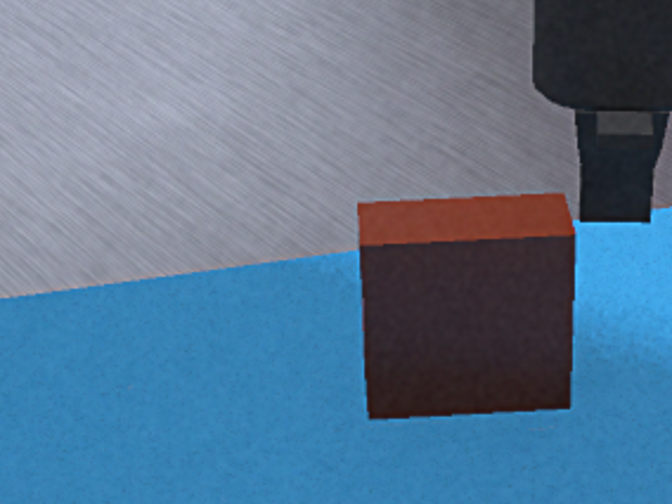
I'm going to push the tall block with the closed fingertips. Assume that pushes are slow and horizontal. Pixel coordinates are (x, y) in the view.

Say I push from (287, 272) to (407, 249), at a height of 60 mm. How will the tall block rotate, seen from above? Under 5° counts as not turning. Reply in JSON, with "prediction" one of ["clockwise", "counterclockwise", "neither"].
{"prediction": "neither"}
